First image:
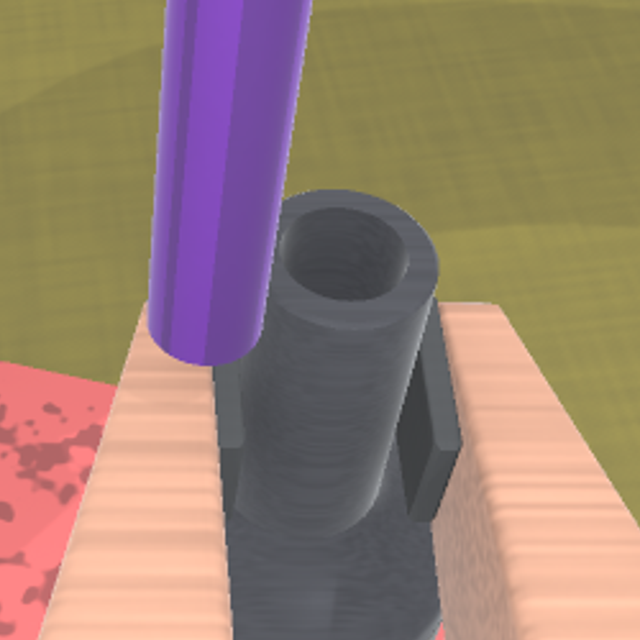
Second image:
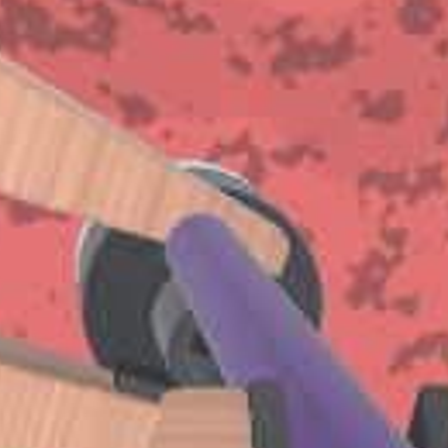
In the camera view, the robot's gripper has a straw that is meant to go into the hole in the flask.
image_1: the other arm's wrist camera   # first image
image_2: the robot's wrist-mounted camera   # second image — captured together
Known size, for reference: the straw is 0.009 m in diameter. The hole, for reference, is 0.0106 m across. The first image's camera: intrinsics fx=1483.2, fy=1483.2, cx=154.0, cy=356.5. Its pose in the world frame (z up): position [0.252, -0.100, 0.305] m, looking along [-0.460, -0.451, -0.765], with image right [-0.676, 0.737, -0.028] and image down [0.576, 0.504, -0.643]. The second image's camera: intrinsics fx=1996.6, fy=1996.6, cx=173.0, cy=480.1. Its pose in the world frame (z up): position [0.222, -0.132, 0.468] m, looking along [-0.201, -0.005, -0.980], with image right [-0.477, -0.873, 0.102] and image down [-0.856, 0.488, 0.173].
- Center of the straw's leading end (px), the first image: (204, 321)
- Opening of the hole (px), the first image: (343, 253)
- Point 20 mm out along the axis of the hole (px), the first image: (383, 60)
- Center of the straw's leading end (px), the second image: (201, 249)
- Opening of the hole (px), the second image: (229, 355)
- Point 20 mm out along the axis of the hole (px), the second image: (245, 386)
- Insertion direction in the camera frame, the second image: [-0.07, -0.24, 0.97]
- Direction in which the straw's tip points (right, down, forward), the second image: [-0.07, -0.24, 0.97]
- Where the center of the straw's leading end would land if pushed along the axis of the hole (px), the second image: (201, 249)
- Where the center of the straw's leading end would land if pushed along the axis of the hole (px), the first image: (204, 322)
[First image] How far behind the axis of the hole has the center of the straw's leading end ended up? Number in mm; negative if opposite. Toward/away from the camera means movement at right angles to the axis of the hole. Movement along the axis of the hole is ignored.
-10
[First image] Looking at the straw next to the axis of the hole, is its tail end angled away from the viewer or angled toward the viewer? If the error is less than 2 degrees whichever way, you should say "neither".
neither
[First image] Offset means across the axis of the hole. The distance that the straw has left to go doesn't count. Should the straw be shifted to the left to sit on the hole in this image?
No
